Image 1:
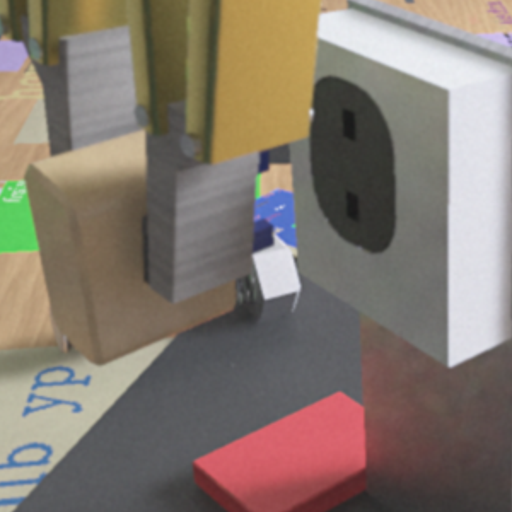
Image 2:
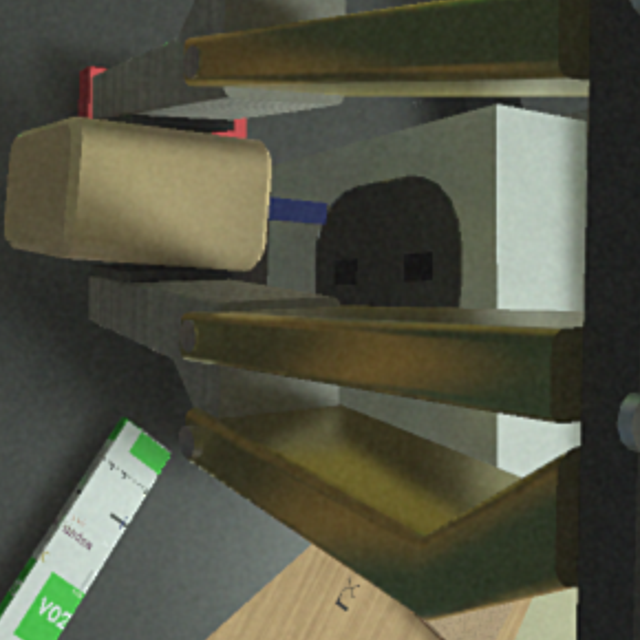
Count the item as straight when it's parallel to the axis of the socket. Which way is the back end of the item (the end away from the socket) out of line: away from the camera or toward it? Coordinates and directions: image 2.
Away from the camera
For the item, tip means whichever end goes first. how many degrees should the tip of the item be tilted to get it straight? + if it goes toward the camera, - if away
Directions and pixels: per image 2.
-3.2°
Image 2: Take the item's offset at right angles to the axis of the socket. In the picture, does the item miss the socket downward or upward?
It misses upward in the picture.
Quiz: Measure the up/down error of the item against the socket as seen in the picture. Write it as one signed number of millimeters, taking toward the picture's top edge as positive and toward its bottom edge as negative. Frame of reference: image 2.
+9.5 mm
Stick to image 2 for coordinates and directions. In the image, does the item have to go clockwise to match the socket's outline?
No.
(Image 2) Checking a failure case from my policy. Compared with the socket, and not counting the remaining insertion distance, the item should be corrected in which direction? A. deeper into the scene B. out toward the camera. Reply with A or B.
B
